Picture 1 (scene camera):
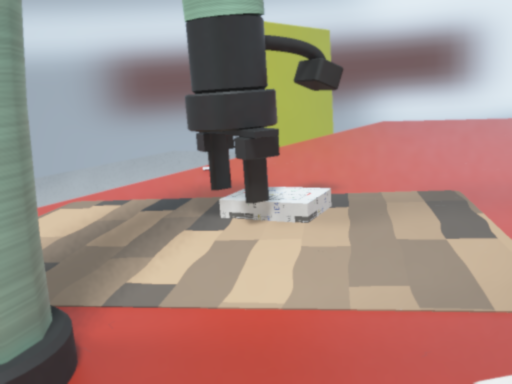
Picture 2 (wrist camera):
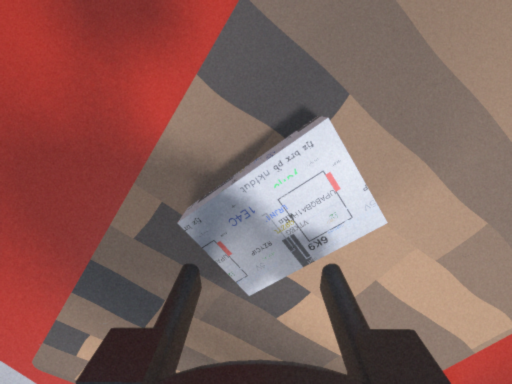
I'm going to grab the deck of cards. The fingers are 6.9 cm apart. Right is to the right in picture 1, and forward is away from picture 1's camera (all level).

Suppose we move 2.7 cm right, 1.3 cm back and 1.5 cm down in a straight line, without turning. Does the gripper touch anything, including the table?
Yes.
